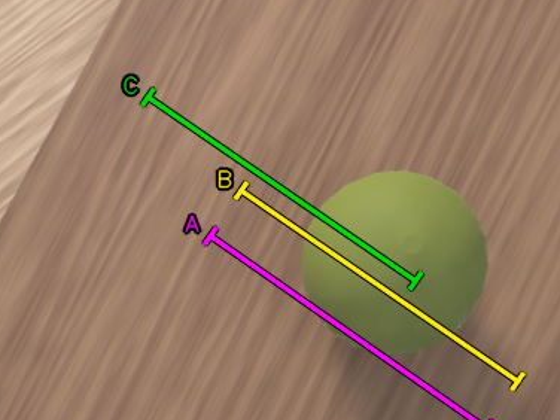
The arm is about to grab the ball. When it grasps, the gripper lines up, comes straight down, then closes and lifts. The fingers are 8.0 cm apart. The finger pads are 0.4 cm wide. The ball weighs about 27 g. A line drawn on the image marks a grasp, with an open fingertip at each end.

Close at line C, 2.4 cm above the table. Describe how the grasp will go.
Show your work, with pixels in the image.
Open fingertips: (148, 97) and (415, 280)
Way in: a finger hits the ball at (436, 268).
Answer: A finger hits the ball on the way in.
